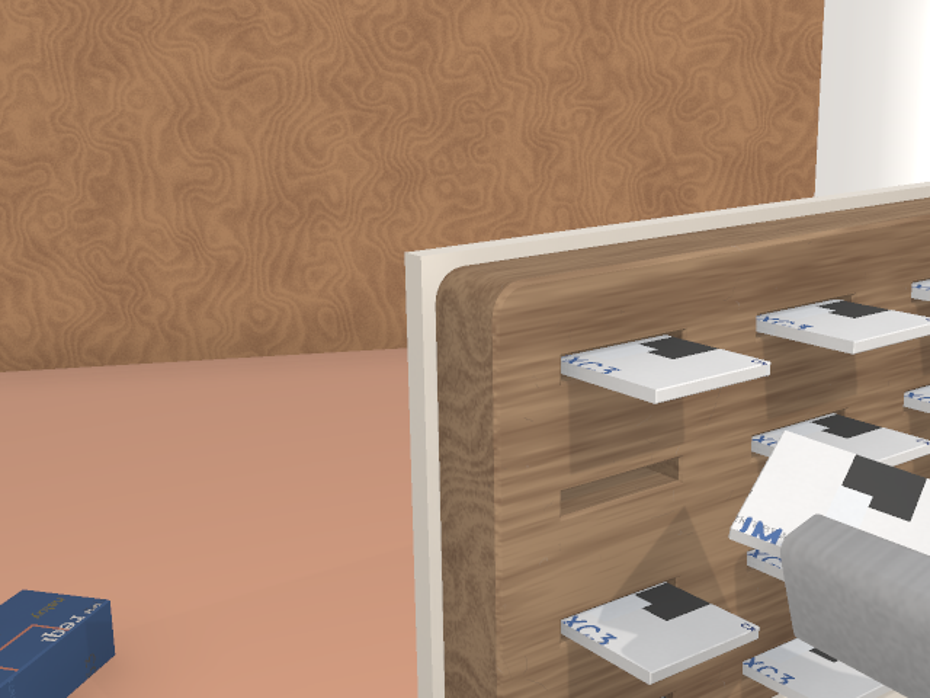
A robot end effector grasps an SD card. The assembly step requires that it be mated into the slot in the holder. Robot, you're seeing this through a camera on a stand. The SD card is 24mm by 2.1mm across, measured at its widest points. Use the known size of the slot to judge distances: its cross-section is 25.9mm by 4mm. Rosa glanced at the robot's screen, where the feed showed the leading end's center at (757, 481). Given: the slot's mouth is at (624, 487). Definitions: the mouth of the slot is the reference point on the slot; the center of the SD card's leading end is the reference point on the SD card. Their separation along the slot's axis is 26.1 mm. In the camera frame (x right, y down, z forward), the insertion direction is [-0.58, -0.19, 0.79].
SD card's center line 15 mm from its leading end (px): (859, 518)
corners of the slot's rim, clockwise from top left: (563, 493), (681, 458), (680, 481), (563, 517)
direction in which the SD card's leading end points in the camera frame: [-0.87, -0.30, 0.39]
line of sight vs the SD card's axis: 82°
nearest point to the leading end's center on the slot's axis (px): (745, 536)
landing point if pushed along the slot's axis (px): (633, 437)
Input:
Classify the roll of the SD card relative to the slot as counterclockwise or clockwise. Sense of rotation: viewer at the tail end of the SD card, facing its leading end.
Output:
counterclockwise
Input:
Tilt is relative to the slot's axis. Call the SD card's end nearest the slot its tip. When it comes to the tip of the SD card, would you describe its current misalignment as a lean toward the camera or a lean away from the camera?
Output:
Toward
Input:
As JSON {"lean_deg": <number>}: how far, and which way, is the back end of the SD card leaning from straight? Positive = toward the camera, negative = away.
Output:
{"lean_deg": -29}
